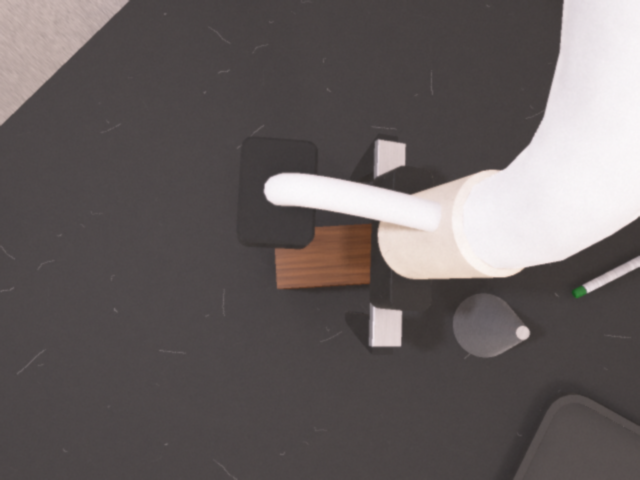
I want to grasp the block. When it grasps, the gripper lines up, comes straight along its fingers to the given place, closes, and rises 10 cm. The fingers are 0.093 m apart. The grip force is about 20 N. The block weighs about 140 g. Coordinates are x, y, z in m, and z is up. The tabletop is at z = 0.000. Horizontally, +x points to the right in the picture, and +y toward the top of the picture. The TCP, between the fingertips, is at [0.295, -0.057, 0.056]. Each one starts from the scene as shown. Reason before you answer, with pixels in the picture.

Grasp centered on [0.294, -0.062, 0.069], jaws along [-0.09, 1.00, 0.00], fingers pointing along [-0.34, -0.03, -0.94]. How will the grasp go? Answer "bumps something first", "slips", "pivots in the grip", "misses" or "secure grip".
Open fingertips: [346, 189] and [358, 318]
Their height above the table: 0.069 m
Way in: clear.
Between the pads: nothing. They close 0.004 m short of it.
Answer: misses

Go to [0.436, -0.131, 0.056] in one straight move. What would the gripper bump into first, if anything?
Path of the gripper's tip: [351, 248] to [546, 349]
Height above the table: 0.056 m to 0.056 m
Nothing is in the way.
Answer: Nothing
